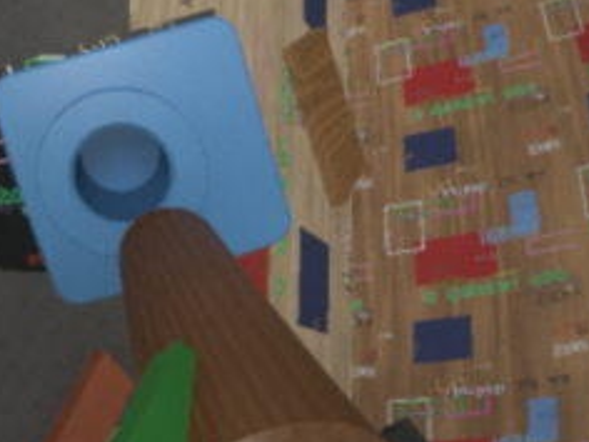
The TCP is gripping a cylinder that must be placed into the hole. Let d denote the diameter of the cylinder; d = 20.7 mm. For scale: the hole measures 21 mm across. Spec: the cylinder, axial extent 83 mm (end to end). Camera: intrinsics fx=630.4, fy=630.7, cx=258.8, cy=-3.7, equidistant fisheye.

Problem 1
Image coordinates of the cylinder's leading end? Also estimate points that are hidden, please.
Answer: (169, 253)

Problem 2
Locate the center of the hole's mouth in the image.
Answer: (122, 175)

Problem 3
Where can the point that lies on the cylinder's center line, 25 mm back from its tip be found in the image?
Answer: (187, 297)

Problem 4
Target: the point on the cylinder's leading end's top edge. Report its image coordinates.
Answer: (168, 214)

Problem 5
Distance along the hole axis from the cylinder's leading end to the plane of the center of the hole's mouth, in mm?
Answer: Hard to tell from nearly end-on: probably 0 to 13 mm. A look from the side would help.

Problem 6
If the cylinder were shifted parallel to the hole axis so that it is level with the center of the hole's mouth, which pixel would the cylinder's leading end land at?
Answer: (164, 239)

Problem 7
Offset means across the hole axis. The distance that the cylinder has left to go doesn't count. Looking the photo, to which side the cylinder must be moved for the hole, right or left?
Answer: Left

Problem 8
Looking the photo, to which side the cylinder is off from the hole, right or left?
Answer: Right

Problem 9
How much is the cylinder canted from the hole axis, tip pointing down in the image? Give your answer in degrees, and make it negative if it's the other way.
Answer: 1

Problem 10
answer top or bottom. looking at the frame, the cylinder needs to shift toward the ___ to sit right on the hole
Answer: top

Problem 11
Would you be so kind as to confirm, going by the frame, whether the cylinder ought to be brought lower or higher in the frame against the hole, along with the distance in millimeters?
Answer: Higher, 14.4 mm

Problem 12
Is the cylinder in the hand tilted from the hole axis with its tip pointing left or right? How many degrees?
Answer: 1 deg left

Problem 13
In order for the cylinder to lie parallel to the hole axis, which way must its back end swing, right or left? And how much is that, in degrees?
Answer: 1 deg left
